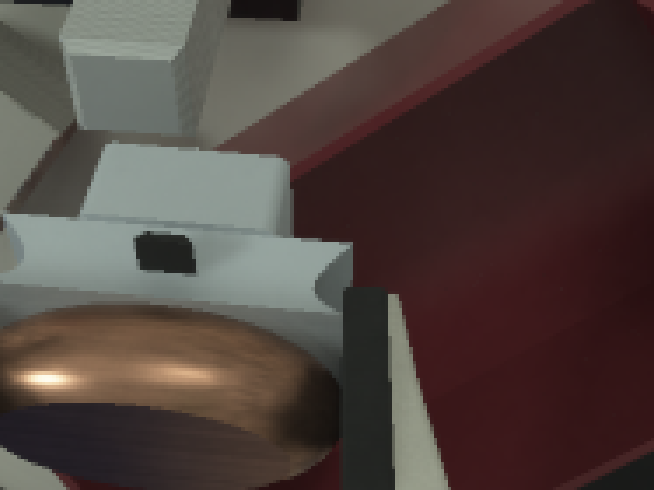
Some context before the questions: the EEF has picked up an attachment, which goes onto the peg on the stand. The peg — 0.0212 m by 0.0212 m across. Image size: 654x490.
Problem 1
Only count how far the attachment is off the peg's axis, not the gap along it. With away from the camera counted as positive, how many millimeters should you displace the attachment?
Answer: -4 mm

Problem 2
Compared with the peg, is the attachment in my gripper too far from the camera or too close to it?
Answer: It's too far from the camera.

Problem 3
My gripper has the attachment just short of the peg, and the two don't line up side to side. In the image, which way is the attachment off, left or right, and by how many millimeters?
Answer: Right, 17 mm
